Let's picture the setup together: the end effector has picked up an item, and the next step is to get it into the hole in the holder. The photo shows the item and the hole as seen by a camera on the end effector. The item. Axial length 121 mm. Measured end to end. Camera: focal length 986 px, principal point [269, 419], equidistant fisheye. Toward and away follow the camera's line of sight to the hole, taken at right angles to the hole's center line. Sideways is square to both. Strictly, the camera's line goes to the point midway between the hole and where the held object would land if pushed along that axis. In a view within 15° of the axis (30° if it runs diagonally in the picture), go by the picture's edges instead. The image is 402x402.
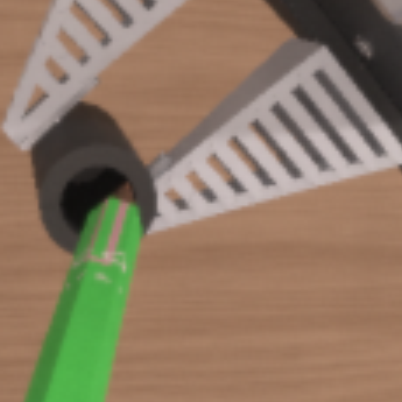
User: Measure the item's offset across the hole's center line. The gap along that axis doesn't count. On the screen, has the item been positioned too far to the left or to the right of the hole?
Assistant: It has been positioned too far to the right.
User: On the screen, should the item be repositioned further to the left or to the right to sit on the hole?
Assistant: It should be repositioned further to the left.
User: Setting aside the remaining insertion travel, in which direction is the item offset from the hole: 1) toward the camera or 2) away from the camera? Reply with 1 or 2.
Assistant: 1
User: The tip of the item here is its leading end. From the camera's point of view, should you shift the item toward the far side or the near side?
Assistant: The far side
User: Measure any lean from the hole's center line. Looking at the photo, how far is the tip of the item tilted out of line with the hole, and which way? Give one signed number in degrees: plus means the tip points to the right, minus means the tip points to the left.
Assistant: 15°
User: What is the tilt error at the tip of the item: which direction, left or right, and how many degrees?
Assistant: Right, 15°
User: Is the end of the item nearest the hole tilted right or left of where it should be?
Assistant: right
